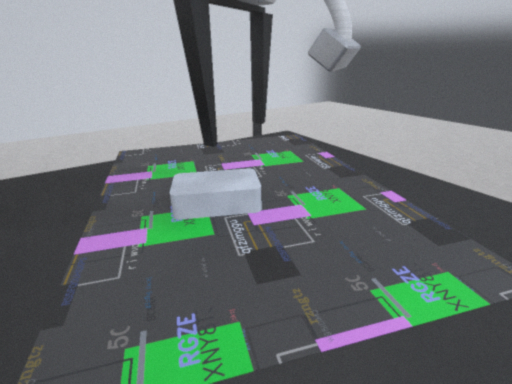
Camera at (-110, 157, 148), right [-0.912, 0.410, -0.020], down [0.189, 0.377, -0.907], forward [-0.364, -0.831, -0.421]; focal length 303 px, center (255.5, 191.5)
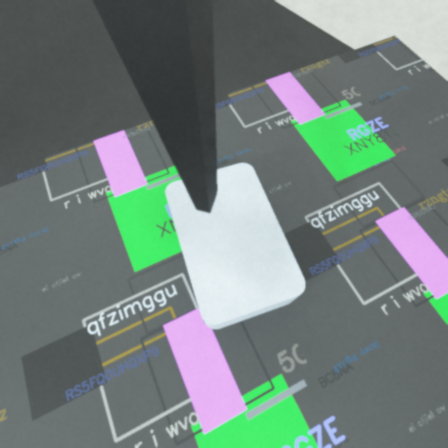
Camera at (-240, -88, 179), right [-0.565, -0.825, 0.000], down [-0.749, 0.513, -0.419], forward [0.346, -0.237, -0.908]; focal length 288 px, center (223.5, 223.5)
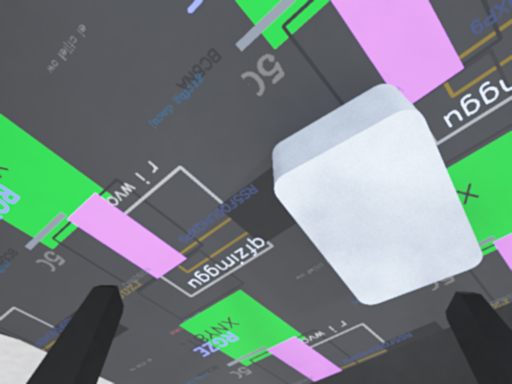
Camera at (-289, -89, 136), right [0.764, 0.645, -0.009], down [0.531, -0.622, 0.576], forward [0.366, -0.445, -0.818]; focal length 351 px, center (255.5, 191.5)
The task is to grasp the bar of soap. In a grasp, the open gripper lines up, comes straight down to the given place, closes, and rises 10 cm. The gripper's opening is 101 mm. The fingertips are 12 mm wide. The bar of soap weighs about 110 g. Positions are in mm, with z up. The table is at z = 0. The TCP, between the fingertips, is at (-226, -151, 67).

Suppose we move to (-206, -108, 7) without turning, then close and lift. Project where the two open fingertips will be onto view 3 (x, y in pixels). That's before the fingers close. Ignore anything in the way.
(261, 146) and (506, 151)

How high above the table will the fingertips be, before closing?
7 mm

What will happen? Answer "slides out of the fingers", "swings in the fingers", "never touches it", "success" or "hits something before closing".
success
